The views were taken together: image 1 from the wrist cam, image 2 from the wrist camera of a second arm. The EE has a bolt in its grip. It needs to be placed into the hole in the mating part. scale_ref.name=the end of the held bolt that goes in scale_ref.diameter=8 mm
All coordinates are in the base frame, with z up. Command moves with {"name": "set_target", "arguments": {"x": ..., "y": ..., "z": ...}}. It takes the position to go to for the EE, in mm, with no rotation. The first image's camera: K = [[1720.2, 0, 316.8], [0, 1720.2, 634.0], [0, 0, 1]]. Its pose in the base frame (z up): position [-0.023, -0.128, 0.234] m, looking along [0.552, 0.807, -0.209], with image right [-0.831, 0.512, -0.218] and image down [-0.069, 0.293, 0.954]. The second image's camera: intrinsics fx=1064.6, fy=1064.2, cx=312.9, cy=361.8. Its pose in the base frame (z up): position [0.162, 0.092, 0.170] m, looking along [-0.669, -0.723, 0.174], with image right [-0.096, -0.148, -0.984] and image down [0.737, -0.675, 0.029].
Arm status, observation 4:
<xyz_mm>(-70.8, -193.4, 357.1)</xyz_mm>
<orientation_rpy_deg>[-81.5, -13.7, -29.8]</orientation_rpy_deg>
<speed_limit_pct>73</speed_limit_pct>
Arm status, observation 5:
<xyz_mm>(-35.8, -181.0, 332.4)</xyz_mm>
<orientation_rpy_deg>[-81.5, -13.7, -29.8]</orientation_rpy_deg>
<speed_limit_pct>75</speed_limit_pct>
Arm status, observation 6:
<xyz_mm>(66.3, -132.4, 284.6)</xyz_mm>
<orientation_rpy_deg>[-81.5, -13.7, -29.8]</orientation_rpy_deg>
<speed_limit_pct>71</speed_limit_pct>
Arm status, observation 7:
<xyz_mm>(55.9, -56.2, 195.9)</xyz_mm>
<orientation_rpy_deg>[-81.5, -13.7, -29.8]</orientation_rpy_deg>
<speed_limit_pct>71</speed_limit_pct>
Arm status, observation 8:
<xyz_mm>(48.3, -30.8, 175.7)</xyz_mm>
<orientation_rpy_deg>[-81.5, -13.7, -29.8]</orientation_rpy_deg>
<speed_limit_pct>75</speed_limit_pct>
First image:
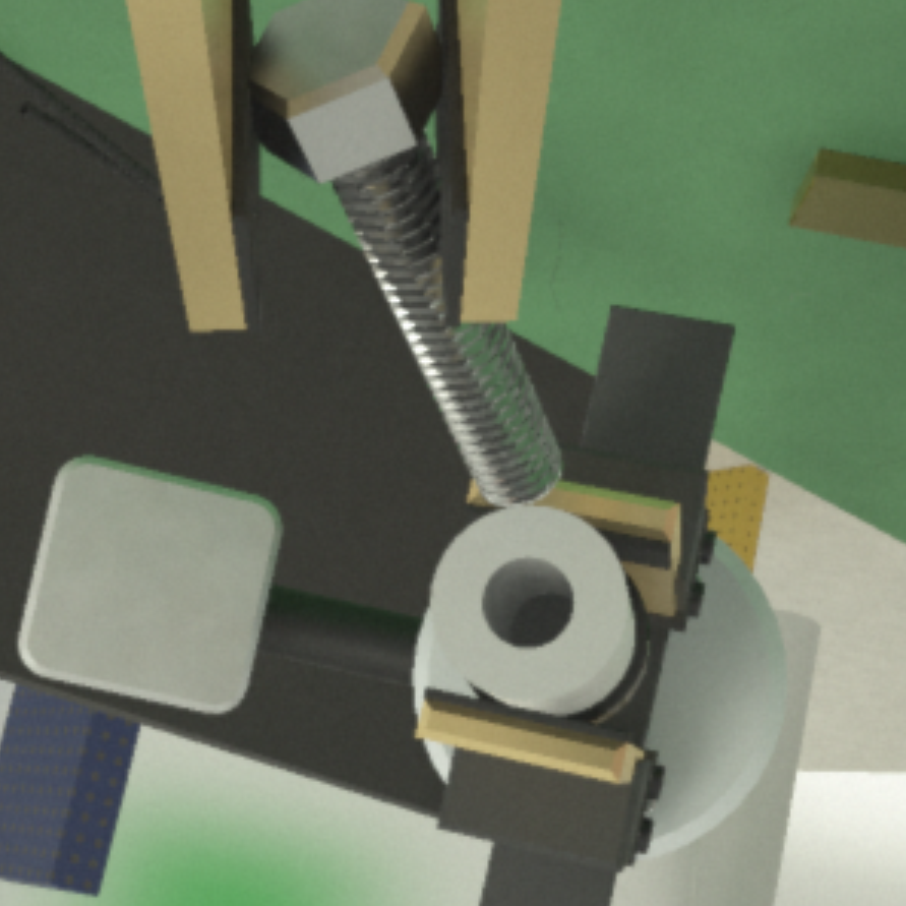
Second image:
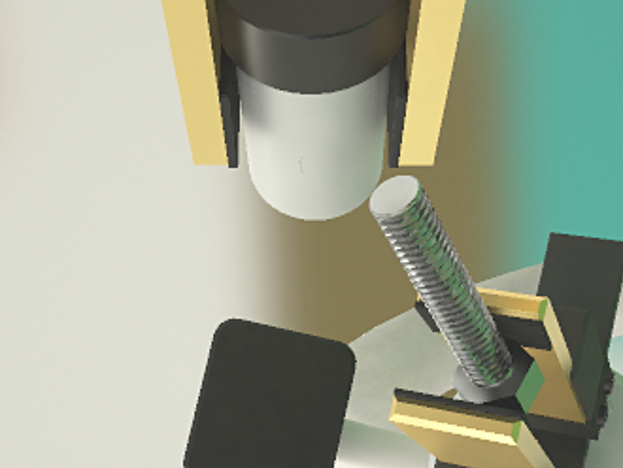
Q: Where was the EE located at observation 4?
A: (-70.8, -193.4, 357.1)
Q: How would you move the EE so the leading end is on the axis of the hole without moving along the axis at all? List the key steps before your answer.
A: Now at (48.3, -30.8, 175.7)
Move by (-1.4, 2.4, 10.6)
x: 48.3 - 1.4 = 46.9
y: -30.8 + 2.4 = -28.4
z: 175.7 + 10.6 = 186.3
So: {"name": "set_target", "arguments": {"x": 46.9, "y": -28.4, "z": 186.3}}
